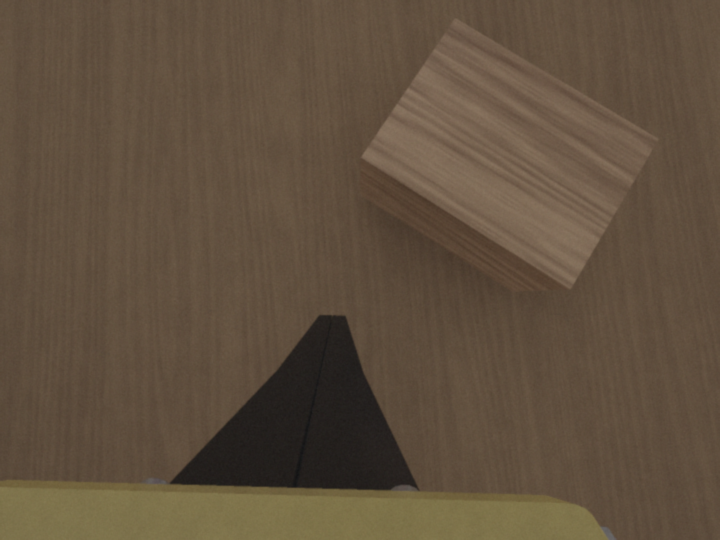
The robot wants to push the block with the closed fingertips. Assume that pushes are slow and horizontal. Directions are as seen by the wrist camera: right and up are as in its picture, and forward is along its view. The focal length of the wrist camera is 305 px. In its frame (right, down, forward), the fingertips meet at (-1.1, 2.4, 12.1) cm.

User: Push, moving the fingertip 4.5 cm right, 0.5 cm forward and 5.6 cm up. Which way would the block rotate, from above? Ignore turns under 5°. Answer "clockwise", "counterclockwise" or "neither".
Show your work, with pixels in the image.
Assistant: The push goes from (332, 330) to (442, 192).
In the image, it goes mostly up.
The center of mass is at (487, 171). Projected to the push's height, it's at (483, 174).
The push's line passes left of the center of mass.
Pushing up, left of the center of mass, turns it clockwise.
Answer: clockwise
